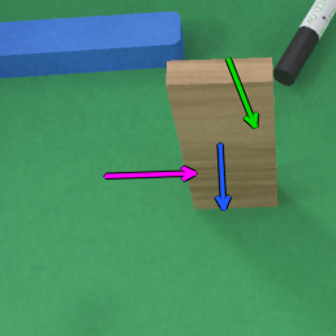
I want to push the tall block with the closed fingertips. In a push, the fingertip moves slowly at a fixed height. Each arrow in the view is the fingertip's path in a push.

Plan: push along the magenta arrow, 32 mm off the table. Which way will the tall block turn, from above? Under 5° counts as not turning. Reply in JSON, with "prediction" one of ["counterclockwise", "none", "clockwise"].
{"prediction": "none"}
